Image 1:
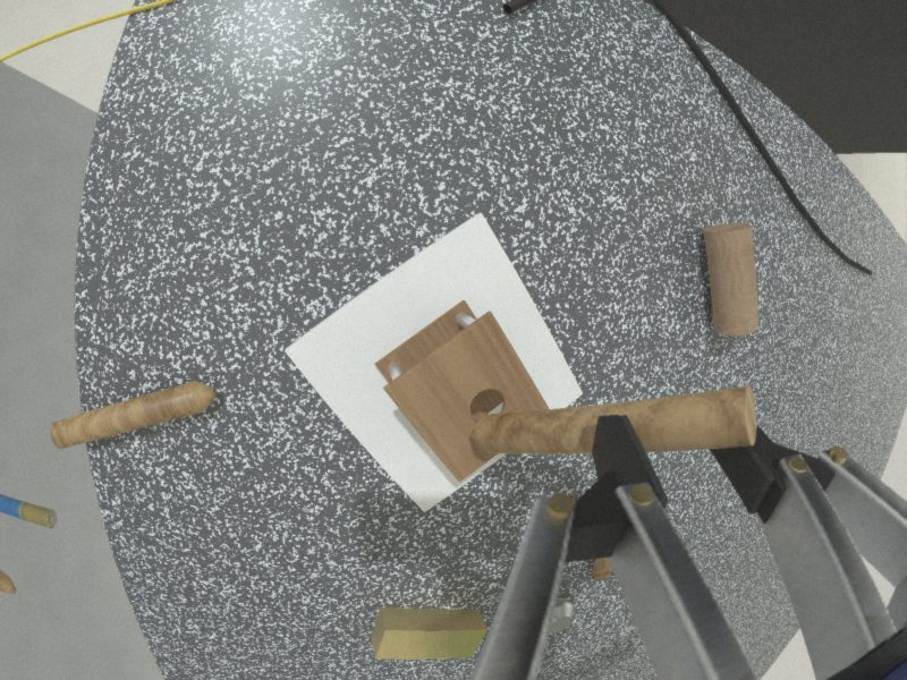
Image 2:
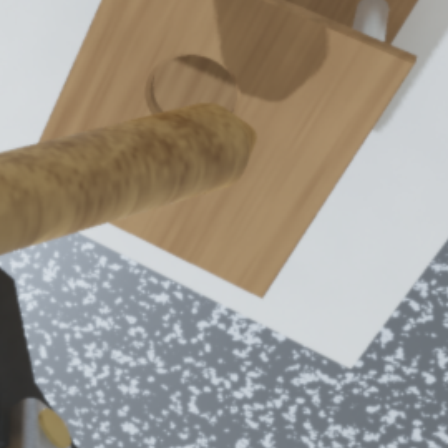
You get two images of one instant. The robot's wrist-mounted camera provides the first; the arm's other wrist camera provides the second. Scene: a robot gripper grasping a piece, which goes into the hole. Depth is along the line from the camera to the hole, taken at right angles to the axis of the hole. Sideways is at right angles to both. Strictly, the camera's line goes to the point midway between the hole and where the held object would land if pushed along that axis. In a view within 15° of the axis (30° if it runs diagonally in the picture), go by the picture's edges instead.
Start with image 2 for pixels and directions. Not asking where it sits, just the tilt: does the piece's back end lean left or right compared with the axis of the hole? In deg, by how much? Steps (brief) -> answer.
Tip at (246, 136)
30 mm back along its center line: (106, 174)
If it were straight, that would be at (213, 230)
The difference has a component of 120.8 px left
At about 7.55 px/mm, that's 120.8 / 7.55 = 16.0 mm
Its back end leans asin(16.0 / 30) = 32° that way, so its tip points right
Answer: Left, 32°
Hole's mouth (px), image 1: (488, 407)
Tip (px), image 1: (475, 433)
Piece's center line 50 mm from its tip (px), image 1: (596, 429)
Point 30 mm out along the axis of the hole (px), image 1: (522, 442)
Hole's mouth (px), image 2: (192, 95)
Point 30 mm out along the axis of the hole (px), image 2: (153, 178)
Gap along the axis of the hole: 7.4 mm
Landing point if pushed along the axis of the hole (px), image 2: (253, 116)
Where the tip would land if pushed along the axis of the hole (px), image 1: (468, 425)
